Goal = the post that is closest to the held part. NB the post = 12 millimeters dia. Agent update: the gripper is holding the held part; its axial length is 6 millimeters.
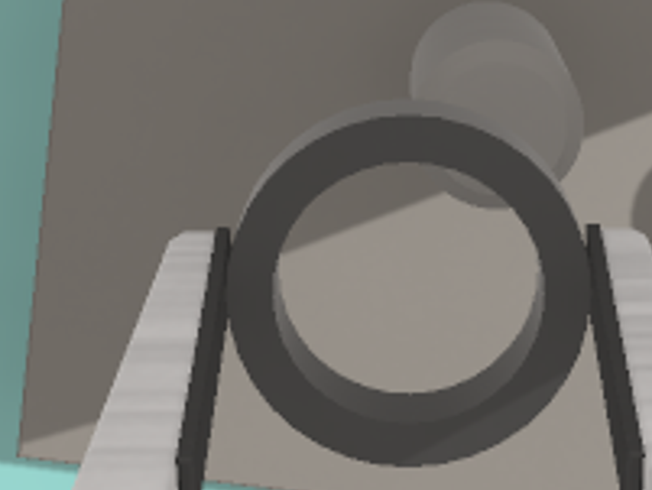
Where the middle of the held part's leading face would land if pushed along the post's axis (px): (408, 255)
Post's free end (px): (498, 129)
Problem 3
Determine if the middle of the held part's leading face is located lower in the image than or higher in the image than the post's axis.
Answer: Lower
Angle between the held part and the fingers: 13°
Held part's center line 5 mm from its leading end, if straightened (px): (408, 289)
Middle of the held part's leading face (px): (408, 270)
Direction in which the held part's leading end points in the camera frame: [-0.01, -0.22, 0.97]
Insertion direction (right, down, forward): [-0.01, -0.23, 0.97]
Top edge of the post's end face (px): (499, 62)
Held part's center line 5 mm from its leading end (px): (408, 289)
